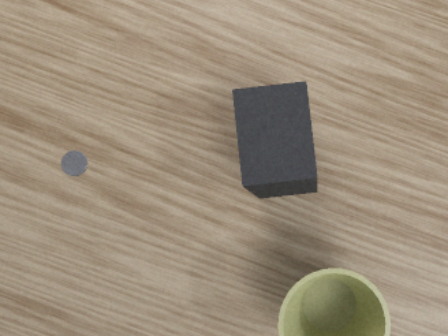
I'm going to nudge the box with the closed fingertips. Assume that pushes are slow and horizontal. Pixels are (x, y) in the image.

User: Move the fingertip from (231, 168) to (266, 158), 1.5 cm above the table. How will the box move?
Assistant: It slides along with almost no turn.
